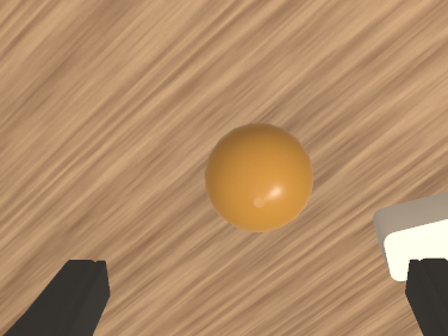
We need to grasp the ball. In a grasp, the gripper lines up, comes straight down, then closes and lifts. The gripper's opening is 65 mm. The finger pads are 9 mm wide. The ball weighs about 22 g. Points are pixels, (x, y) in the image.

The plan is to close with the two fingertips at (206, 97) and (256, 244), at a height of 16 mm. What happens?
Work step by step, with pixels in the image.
Way in: clear.
The fingers overlap it by 24 mm from their tips.
Width at the pads: 39 mm
Once gripped, the pads press on it about 20° from head-on.
Weight: about 22 g
Center of mass: (259, 177), 10 mm horizontally from the middle of where it's gripped
The pads can hold that.
Answer: It's held firmly, and lifts cleanly.
